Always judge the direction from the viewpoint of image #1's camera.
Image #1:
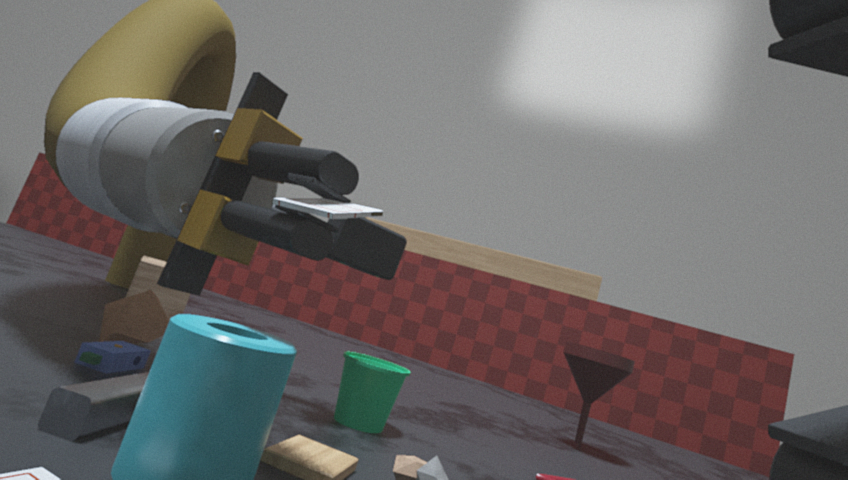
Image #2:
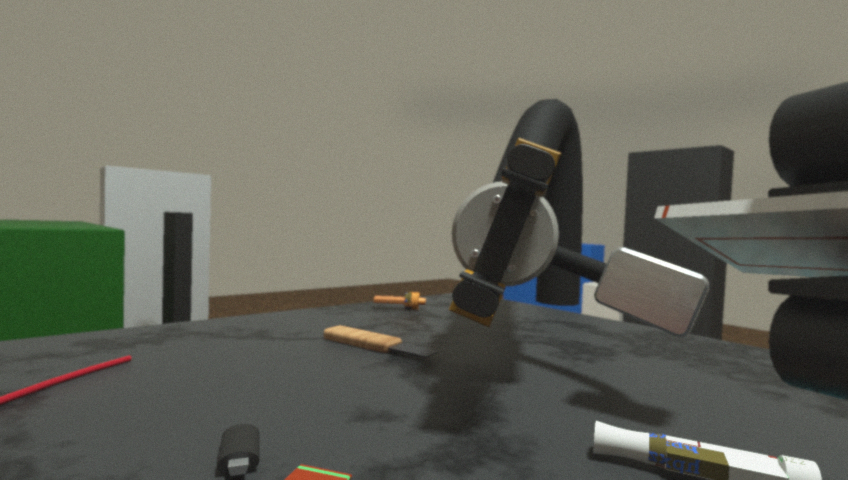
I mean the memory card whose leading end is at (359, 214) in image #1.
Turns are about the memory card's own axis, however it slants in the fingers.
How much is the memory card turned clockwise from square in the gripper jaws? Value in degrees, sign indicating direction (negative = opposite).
-23
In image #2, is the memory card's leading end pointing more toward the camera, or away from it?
Away
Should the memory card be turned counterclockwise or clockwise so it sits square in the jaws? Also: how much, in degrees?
Clockwise, 23°
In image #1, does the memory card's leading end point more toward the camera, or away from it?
Toward
